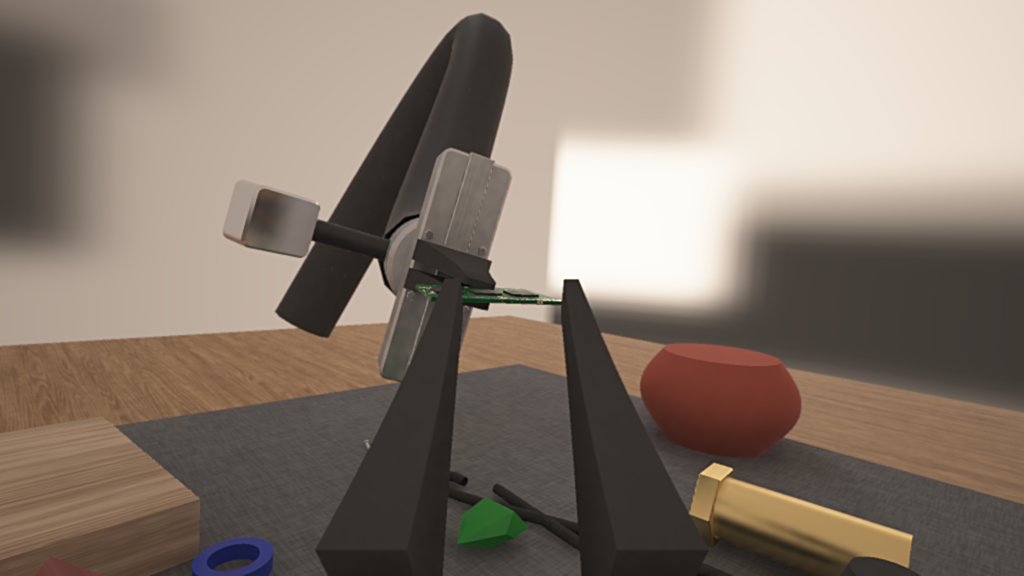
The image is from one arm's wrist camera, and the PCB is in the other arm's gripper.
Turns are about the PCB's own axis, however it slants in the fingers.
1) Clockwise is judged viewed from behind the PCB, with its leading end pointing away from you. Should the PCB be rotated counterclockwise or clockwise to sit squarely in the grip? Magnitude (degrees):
Counterclockwise, 13 deg
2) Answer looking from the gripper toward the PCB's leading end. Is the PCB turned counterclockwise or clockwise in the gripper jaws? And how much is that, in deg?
Clockwise, 13 deg
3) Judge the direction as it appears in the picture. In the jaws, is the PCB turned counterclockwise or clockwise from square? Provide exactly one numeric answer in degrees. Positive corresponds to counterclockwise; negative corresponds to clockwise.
13
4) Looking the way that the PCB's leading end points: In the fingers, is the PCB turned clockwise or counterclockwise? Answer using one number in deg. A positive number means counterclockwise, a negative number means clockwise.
-13
